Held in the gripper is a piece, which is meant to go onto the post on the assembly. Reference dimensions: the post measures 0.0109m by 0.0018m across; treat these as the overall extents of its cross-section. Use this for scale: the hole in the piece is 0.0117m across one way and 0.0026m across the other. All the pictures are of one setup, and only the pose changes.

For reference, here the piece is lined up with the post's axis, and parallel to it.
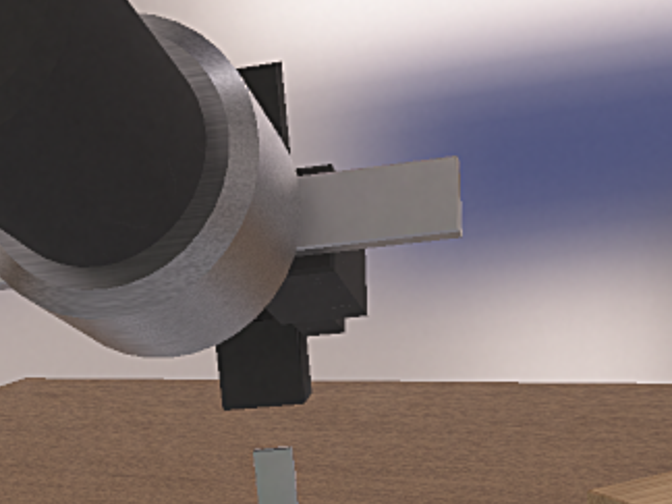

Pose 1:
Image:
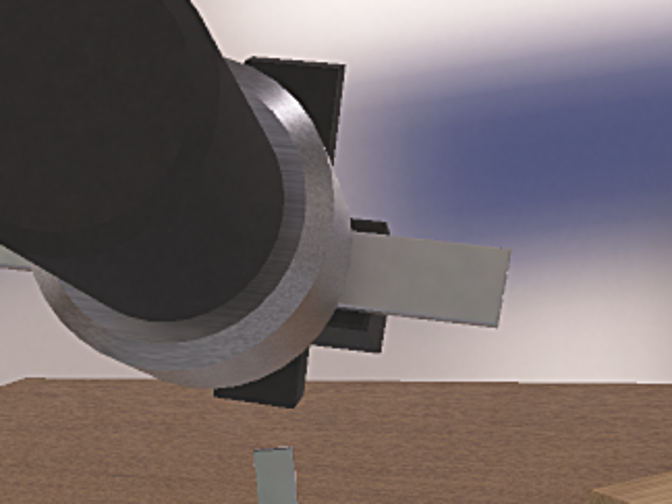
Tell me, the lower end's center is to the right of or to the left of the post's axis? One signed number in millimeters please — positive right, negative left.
-2.3
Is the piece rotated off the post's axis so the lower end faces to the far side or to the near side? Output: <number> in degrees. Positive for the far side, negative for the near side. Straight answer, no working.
+7
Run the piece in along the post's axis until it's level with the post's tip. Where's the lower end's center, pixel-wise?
[264, 448]
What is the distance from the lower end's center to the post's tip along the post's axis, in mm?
14.8 mm

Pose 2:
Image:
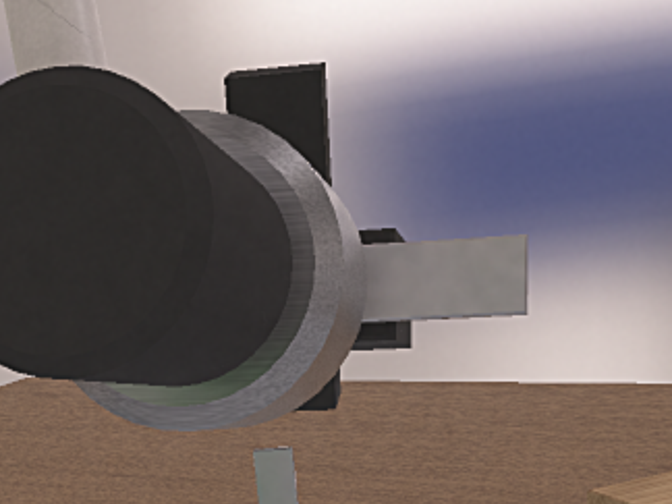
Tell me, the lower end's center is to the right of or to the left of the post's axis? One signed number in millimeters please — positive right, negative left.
+7.8
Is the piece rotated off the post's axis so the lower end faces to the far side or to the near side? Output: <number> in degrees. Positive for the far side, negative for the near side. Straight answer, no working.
+9
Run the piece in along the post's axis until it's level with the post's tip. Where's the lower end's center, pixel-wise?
[301, 446]
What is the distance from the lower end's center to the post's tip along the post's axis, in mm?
12.2 mm

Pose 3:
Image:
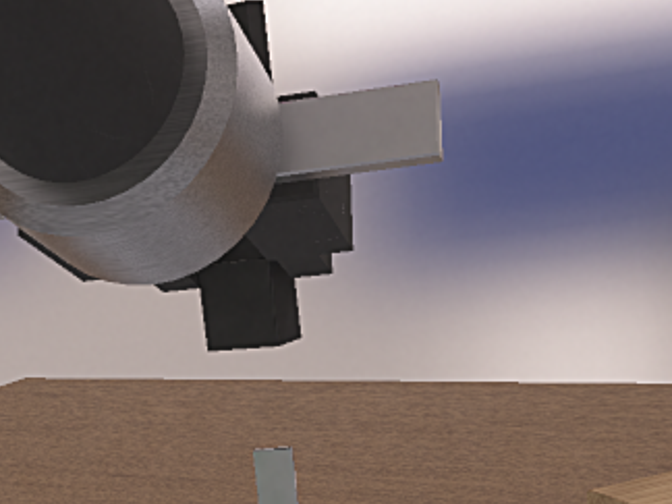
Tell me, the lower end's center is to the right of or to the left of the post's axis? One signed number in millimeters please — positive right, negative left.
-2.0
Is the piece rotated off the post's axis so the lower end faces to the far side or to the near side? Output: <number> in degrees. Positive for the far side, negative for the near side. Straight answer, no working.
-3
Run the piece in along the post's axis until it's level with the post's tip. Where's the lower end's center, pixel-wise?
[265, 445]
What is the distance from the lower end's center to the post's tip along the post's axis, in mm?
28.4 mm

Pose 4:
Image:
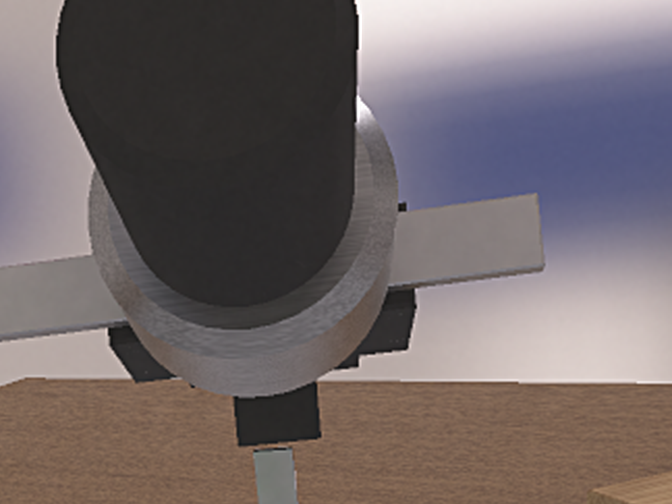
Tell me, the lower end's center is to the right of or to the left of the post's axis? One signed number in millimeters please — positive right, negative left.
+2.2
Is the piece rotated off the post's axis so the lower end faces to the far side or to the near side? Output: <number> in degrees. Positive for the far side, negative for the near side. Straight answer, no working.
0
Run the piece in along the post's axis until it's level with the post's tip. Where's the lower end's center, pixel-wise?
[280, 445]
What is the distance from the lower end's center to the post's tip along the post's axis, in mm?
2.3 mm

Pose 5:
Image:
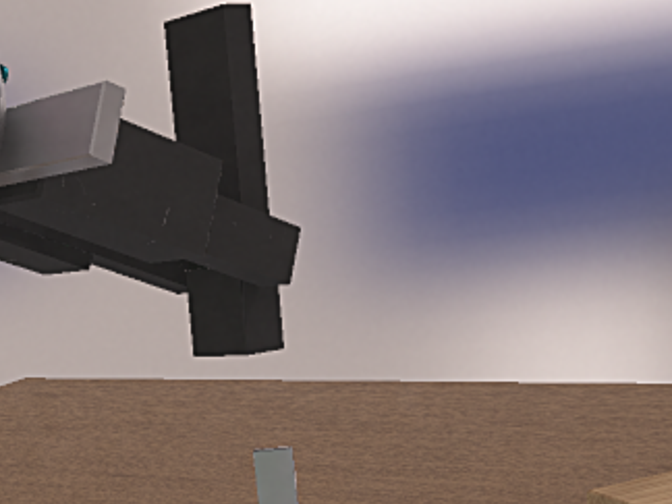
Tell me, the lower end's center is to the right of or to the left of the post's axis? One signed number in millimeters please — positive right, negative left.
-6.4
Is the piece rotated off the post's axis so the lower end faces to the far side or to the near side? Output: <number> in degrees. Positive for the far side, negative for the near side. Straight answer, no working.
-6
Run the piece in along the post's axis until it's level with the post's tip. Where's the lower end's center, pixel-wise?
[249, 454]
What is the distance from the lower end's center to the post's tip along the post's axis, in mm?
28.1 mm

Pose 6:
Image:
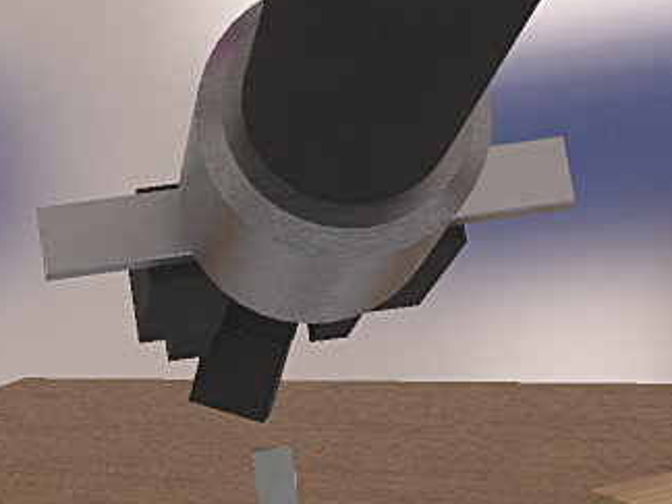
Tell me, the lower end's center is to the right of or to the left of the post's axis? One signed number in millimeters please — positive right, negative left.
-10.6
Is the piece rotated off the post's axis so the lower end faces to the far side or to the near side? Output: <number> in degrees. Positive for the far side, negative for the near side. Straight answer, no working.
+5
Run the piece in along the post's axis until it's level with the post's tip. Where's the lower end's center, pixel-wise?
[233, 436]
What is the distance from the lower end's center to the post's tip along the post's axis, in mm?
8.7 mm
